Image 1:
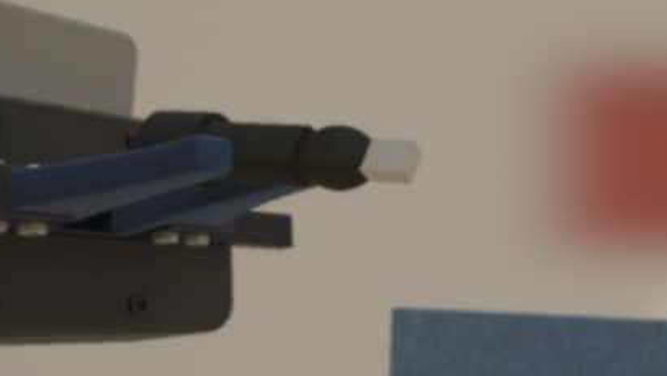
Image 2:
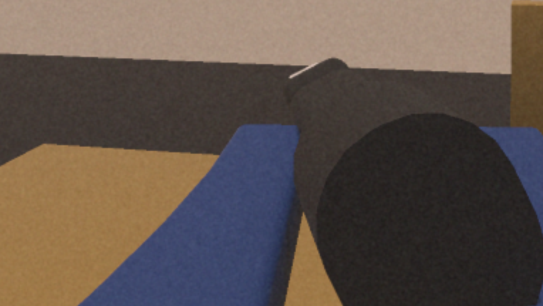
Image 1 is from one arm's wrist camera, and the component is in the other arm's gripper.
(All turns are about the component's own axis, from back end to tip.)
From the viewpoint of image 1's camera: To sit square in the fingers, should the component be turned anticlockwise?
yes
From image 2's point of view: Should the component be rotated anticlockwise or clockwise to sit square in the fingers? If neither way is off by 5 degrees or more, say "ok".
clockwise
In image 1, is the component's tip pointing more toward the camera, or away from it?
toward
